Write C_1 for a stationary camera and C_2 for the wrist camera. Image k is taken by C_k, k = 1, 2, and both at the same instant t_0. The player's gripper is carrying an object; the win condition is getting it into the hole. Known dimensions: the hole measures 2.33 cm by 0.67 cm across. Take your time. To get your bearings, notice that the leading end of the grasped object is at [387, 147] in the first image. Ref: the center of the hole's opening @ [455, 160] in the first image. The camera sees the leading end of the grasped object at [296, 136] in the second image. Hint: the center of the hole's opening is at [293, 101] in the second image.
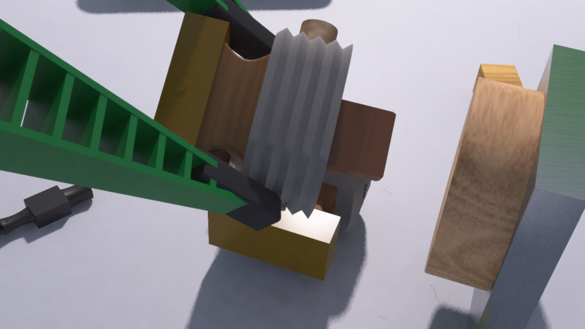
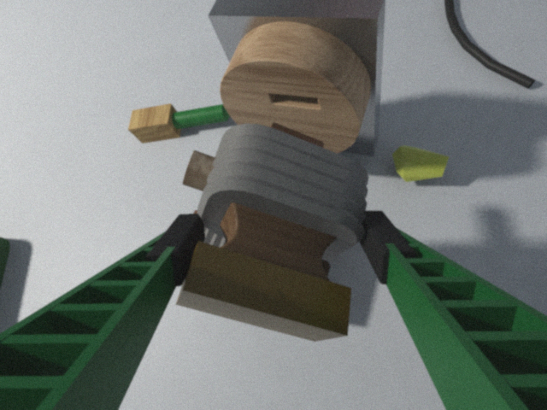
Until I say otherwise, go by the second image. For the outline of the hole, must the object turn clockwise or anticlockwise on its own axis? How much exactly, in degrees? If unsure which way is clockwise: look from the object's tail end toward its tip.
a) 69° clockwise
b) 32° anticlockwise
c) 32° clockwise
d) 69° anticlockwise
b
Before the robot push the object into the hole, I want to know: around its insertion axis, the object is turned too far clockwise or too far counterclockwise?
Too far clockwise
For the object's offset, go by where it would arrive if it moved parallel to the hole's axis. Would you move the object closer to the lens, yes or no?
No
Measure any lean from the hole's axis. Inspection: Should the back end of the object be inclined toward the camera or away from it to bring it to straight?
The back end should be inclined 11° away from the camera.
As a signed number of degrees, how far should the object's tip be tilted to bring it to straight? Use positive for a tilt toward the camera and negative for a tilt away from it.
+11°
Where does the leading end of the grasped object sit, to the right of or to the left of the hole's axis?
Right
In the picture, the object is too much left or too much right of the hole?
Too much right
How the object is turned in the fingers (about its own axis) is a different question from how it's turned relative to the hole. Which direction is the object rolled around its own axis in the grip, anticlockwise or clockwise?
Clockwise
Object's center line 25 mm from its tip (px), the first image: [314, 129]
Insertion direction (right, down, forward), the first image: [0.95, 0.26, -0.19]
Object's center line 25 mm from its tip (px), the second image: [285, 186]
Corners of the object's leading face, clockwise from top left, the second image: [273, 122], [322, 141], [316, 149], [269, 131]
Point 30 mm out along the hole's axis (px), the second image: [272, 156]
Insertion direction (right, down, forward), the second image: [0.32, -0.89, 0.32]
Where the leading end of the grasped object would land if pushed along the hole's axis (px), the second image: [311, 93]
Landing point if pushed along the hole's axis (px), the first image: [455, 165]
